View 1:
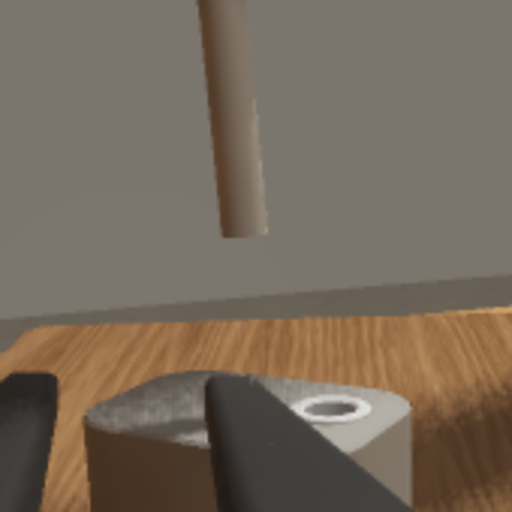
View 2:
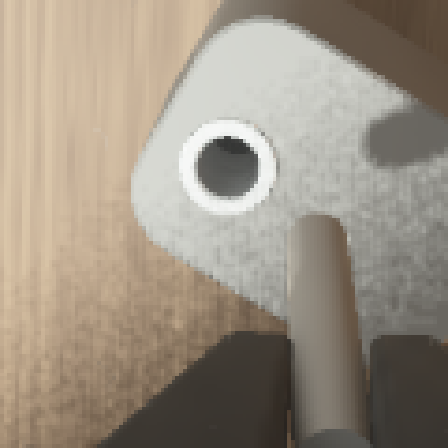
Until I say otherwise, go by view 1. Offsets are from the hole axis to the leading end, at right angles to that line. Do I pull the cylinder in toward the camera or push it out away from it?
Pull it in toward the camera, 1.2 mm.

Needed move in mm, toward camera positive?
1.2 mm

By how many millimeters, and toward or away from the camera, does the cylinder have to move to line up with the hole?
1.2 mm toward the camera.

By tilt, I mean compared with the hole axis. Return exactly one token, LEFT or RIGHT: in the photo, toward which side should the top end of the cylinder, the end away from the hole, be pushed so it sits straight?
RIGHT

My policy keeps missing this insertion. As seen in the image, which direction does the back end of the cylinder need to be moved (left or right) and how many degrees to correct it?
Right, 2.4 degrees

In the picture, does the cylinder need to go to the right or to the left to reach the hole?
It needs to go to the right.

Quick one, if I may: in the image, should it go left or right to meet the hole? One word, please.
right
